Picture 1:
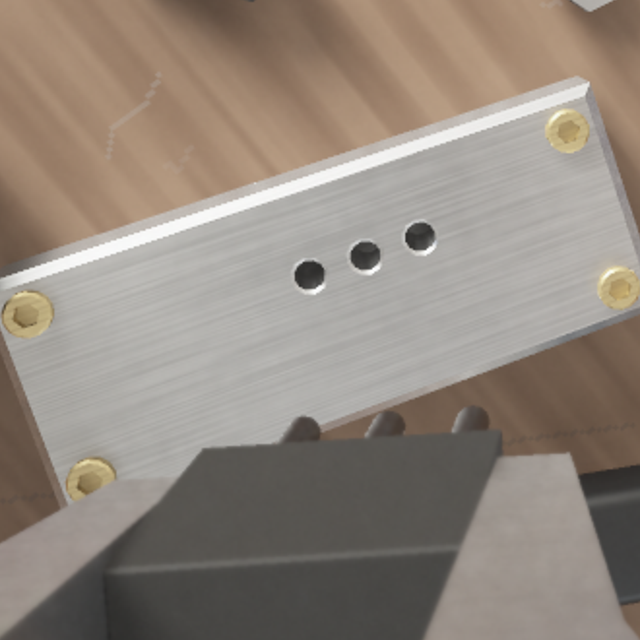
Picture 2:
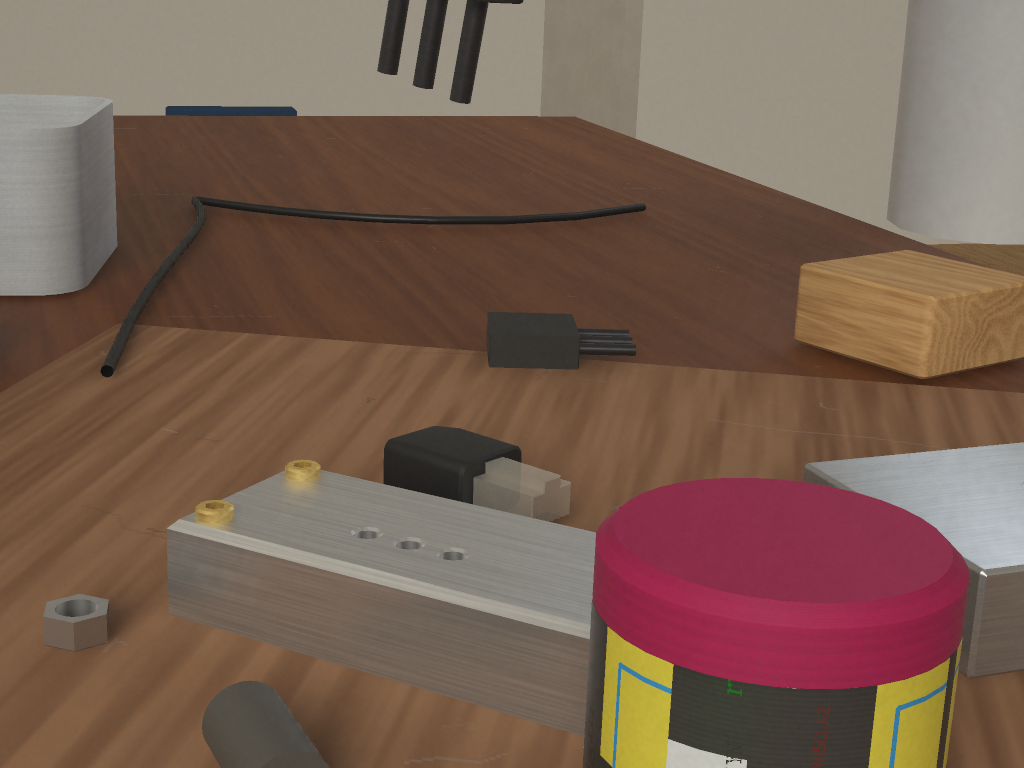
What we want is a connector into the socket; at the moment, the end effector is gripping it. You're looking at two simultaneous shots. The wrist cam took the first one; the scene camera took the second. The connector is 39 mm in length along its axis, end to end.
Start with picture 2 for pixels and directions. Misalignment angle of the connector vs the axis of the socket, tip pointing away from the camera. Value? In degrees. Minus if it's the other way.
6
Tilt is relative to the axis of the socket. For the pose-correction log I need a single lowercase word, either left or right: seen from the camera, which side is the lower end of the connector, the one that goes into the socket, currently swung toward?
left
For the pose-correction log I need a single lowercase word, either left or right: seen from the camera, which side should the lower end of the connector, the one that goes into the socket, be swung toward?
right
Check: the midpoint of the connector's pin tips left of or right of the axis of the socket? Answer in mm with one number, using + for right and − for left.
0.6
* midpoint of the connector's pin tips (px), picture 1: (389,426)
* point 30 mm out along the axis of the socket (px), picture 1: (361,300)
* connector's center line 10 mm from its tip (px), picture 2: (434,19)
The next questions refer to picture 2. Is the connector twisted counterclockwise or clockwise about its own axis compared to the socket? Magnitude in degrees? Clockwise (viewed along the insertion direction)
clockwise, 15 degrees
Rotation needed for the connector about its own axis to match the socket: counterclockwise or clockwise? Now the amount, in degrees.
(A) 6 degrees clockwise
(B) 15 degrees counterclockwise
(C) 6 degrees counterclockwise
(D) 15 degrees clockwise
B
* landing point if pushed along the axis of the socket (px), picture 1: (389,280)
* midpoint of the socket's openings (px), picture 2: (409,543)
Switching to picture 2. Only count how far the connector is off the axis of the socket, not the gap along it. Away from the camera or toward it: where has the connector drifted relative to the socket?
Away from it
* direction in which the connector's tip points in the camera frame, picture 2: [-0.19, 0.91, 0.36]
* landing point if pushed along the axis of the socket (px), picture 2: (413,531)
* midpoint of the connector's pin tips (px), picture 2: (422,86)
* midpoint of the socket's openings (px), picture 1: (365,256)
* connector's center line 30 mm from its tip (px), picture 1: (319,563)
